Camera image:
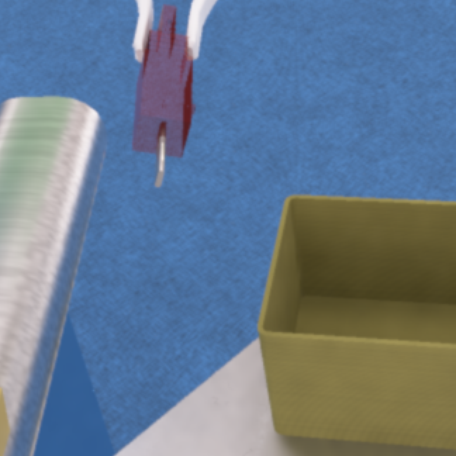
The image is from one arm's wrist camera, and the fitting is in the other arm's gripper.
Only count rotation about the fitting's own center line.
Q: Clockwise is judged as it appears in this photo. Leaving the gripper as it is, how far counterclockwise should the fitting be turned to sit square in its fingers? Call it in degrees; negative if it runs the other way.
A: 20
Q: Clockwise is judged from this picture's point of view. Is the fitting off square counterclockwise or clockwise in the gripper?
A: clockwise
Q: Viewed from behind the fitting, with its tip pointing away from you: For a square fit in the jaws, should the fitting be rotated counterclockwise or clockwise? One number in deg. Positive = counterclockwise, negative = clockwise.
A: -20
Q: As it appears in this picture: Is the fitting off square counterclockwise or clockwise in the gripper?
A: clockwise
